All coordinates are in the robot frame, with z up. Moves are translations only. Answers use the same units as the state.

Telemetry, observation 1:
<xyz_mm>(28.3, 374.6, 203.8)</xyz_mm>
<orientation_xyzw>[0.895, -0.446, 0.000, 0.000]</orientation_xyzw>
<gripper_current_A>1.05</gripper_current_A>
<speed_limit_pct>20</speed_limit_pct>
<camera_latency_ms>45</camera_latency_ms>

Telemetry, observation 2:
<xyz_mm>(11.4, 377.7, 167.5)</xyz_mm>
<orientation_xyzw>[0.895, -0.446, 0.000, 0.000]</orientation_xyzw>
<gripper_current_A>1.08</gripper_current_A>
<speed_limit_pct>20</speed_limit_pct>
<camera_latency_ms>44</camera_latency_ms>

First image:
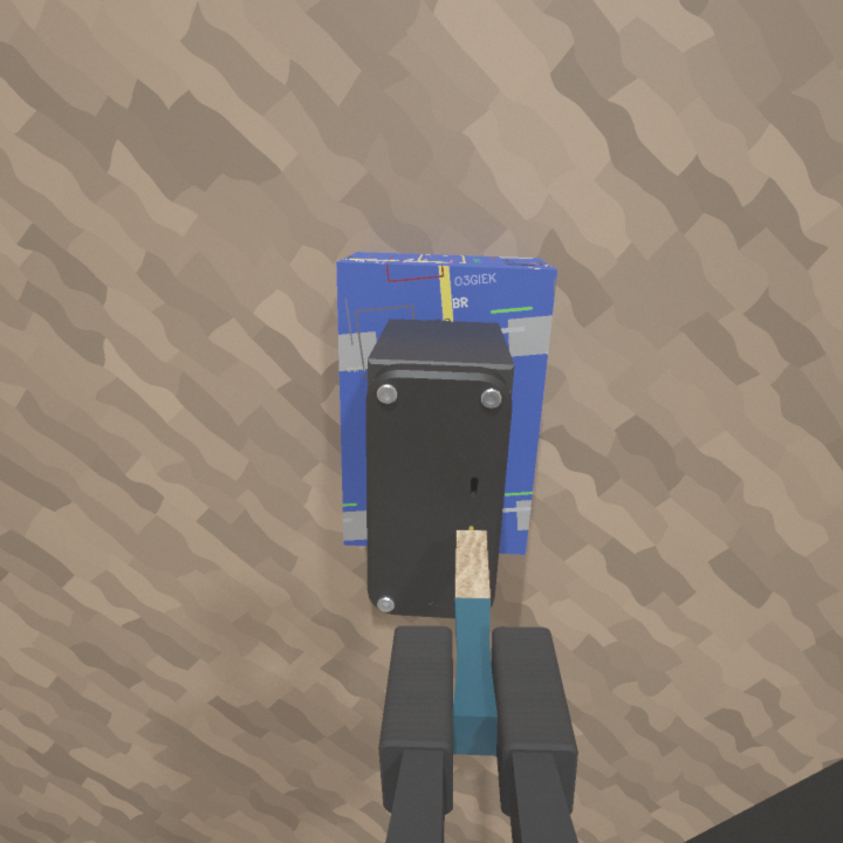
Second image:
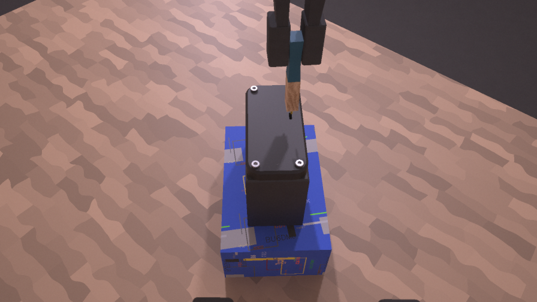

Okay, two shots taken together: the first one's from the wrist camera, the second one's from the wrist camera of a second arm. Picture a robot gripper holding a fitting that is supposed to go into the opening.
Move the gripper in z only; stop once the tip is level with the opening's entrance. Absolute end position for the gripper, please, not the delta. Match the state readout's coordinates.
(11.4, 377.7, 156.1)
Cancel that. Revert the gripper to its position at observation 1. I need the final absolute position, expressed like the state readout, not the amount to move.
(28.3, 374.6, 203.8)
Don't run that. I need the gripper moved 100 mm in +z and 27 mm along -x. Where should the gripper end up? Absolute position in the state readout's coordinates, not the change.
(-15.6, 377.7, 267.5)
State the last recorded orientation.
[0.895, -0.446, 0.000, 0.000]
